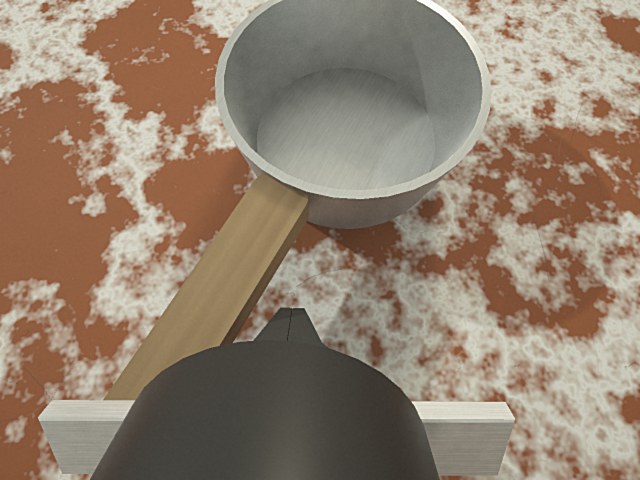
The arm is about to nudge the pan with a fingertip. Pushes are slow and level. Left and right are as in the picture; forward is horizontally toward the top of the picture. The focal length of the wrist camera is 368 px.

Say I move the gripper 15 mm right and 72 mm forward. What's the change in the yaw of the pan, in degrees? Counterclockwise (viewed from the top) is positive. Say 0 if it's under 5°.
0
